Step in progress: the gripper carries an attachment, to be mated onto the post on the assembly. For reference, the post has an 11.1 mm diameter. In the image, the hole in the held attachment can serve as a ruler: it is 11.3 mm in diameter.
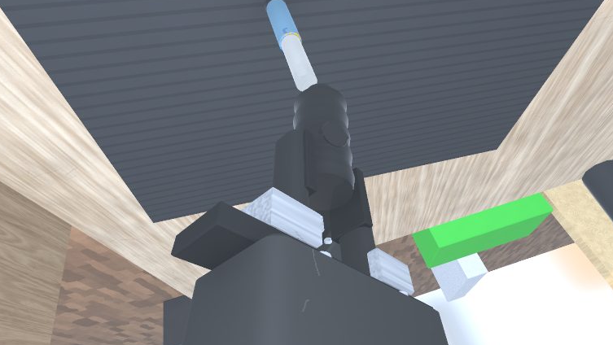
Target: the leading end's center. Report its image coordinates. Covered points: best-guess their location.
x=320, y=95
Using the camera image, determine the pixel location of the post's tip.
x=306, y=83
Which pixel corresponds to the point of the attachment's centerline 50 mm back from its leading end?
x=321, y=174
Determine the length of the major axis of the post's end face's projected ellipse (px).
22 px
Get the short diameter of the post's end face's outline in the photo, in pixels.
17 px
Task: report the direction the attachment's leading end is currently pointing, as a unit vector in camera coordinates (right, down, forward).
[-0.01, -0.73, 0.69]
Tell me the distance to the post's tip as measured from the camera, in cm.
17.5 cm
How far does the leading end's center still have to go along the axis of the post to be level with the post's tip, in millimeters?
12 mm
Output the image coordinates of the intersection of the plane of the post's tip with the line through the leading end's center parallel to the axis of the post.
x=313, y=80
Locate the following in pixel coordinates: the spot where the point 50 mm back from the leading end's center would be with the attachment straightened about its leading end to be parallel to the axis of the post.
x=354, y=177
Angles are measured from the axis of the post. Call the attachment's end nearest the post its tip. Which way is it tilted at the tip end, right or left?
right
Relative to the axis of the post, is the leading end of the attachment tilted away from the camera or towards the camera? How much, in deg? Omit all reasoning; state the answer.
away, 9.7 degrees
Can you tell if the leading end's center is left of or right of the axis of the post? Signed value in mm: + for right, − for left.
4
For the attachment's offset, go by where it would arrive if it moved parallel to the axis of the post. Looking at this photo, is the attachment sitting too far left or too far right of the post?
It's sitting too far right.
